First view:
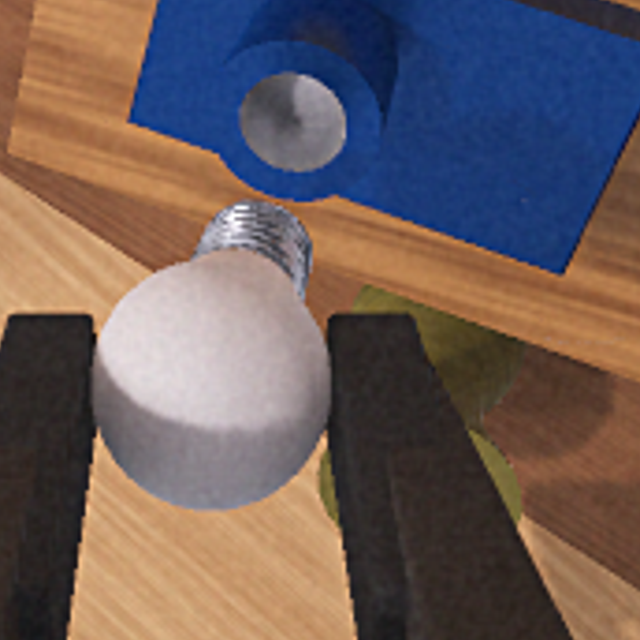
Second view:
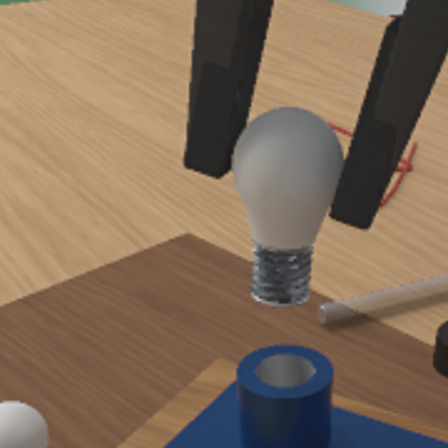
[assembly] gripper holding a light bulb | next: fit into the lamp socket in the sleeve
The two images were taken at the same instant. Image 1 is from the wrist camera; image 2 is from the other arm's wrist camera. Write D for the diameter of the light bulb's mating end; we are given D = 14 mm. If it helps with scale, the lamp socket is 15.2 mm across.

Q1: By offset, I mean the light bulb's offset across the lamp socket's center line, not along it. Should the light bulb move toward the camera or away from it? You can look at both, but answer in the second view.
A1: away

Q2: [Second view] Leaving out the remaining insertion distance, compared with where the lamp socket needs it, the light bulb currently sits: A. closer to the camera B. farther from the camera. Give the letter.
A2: A

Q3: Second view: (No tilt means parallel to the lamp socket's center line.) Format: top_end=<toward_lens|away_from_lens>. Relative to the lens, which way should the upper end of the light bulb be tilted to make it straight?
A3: top_end=toward_lens

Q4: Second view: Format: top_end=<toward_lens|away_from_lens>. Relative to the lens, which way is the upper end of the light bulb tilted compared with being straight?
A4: top_end=away_from_lens

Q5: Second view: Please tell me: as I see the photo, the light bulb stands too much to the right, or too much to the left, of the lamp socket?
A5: Too much to the left

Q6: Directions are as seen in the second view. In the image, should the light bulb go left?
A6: No

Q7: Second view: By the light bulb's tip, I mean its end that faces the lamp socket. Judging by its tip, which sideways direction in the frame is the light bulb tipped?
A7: Left

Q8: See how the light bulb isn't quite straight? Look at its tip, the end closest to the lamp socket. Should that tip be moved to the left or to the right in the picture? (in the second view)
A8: Right
